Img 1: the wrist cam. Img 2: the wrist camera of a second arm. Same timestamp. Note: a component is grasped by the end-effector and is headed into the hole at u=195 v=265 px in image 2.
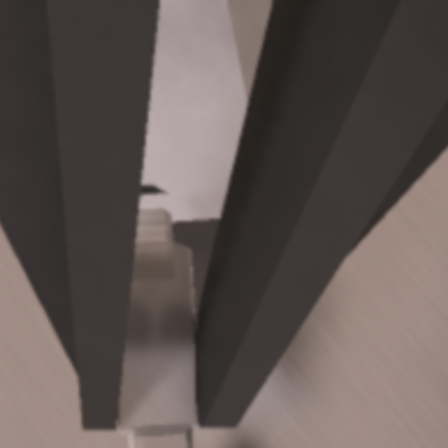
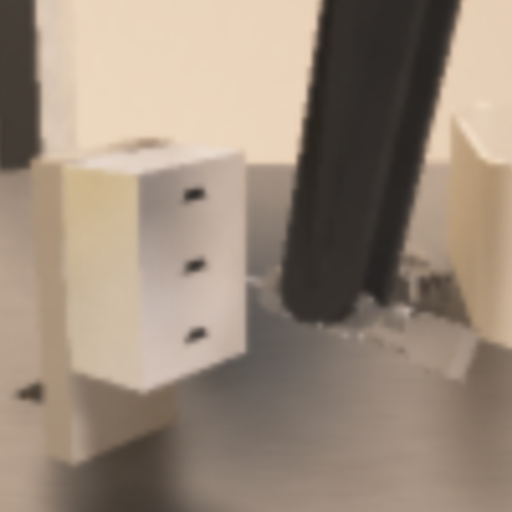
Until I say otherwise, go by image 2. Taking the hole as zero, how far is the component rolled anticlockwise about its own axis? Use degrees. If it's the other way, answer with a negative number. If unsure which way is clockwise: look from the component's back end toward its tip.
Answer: -24

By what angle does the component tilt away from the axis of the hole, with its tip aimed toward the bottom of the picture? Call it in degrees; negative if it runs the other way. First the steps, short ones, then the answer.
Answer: Tip at (250, 279)
50 mm back along its center line: (446, 348)
If it were straight, that would be at (439, 316)
The difference has a component of 30.0 px toward the bottom of the picture
At about 4.65 px/mm, that's 30.0 / 4.65 = 6.5 mm
Its back end leans asin(6.5 / 50) = 7° that way, so its tip points toward the top of the picture
Answer: -7

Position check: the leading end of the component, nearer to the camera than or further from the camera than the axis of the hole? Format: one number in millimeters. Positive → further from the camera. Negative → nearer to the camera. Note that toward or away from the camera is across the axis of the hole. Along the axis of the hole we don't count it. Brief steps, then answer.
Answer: Image 2: tip at (250, 279), hole at (195, 265)
Image 1: tip at (146, 210), hole at (105, 117)
Let g be the gap along the axis, d the offset away from image 2's camera, and s the offset downward in image 2
s ≈ 0.7 mm
In image 2 it looks 13.7 mm out along the axis: 0.78 g + 0.63 d = 13.7
In image 1 it looks 6.9 mm across the axis (right is positive): 1.0 d + 0.02 s = 6.9
Solving: g = 12.0 mm, d = 6.9 mm
Answer: 6.9

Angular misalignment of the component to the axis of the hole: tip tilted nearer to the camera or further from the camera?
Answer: Nearer
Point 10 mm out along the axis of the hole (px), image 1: (99, 188)
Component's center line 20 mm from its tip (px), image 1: (155, 357)
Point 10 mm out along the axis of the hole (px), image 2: (227, 272)
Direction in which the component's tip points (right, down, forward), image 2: [-0.75, -0.29, 0.59]
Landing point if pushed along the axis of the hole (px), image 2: (212, 271)
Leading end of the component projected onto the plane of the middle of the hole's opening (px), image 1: (153, 126)

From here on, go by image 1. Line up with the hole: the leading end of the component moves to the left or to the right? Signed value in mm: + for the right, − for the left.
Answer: -6.9

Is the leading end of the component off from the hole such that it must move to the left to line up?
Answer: Yes
